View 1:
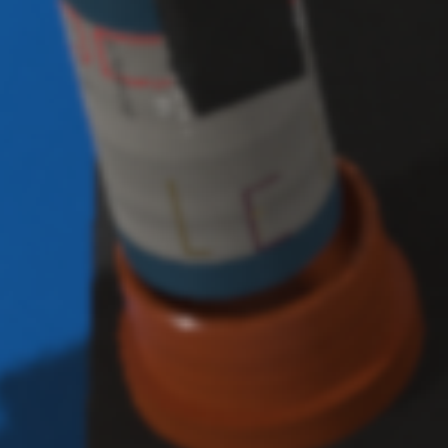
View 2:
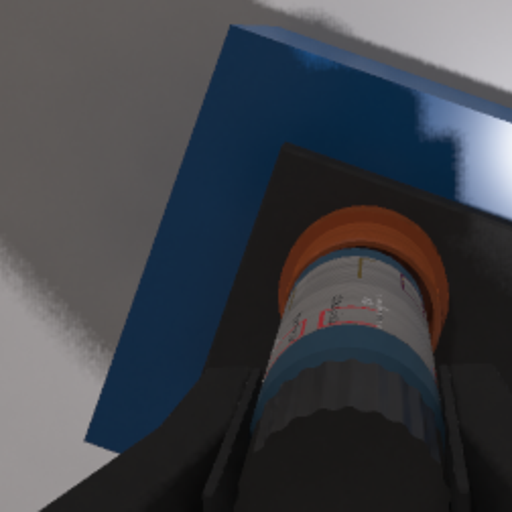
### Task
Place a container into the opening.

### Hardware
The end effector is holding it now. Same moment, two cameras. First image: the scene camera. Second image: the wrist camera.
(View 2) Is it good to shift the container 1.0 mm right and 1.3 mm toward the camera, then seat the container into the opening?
No. That move goes the wrong way. Move the container 1.0 mm right and 1.3 mm away from the camera. Then guide it straight in.
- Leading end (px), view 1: (233, 232)
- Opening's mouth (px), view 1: (246, 231)
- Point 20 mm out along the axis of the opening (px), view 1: (210, 89)
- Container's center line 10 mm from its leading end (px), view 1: (217, 160)
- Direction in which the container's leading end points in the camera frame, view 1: [0.11, 0.79, 0.60]
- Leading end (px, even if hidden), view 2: (355, 313)
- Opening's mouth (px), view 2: (361, 318)
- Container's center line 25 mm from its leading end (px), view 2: (351, 375)
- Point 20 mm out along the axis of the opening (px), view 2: (356, 364)
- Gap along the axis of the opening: 1.4 mm
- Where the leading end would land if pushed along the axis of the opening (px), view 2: (355, 310)
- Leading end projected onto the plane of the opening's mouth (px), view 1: (236, 241)
